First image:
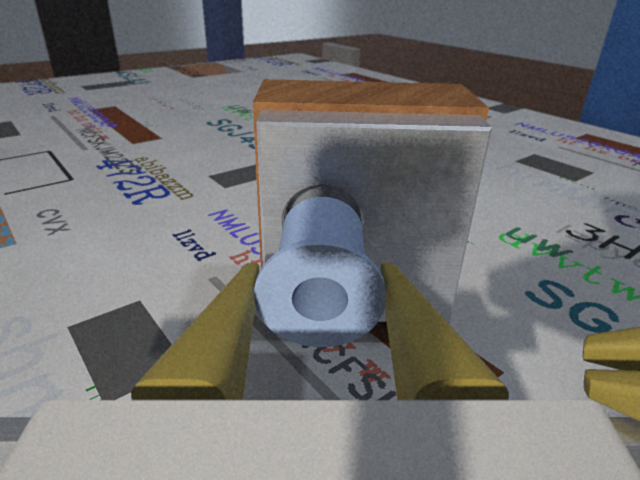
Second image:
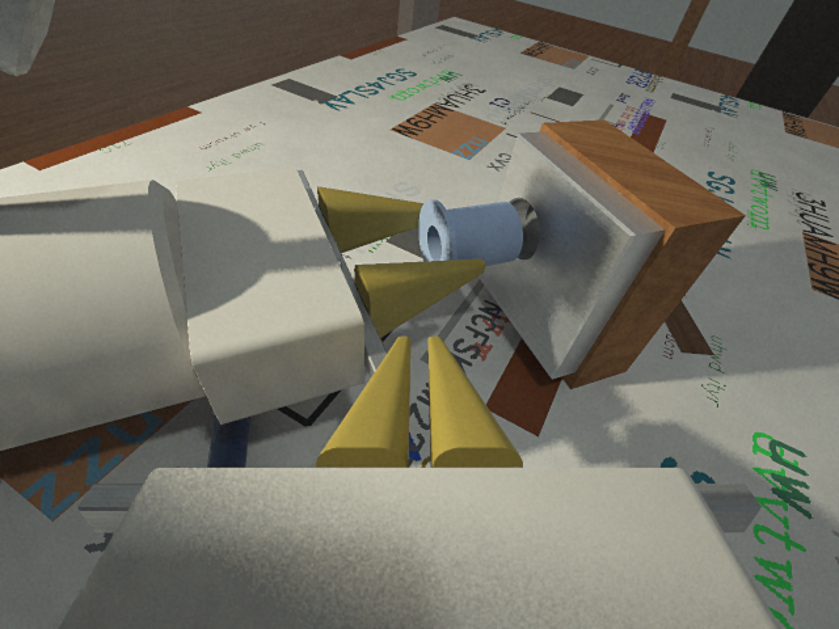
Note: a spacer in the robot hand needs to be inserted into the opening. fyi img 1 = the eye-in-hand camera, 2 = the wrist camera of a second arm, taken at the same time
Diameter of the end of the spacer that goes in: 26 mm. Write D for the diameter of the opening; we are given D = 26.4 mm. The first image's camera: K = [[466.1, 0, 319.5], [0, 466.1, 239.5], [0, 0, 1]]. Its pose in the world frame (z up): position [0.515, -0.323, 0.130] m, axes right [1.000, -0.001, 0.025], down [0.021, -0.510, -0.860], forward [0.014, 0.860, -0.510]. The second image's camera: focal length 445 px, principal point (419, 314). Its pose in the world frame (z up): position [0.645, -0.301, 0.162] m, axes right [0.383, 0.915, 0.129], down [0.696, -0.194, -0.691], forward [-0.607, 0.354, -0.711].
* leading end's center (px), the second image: (506, 231)
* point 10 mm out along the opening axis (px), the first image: (322, 237)
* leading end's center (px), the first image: (322, 232)
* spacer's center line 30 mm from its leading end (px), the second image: (443, 242)
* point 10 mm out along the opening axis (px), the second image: (499, 233)
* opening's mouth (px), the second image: (519, 230)
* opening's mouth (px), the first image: (322, 222)
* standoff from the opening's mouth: 6.8 mm
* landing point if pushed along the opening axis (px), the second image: (519, 229)
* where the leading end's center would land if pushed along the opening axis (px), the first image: (322, 222)
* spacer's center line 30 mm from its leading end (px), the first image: (320, 290)
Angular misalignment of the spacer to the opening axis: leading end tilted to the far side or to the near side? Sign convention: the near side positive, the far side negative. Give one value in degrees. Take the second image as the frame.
3
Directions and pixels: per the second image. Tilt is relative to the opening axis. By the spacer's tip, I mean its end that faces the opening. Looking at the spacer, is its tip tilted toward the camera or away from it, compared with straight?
toward
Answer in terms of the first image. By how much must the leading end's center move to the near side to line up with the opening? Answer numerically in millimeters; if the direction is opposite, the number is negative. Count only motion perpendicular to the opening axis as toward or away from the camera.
-0.1
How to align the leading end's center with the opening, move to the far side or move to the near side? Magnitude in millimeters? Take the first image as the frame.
far side, 0.1 mm
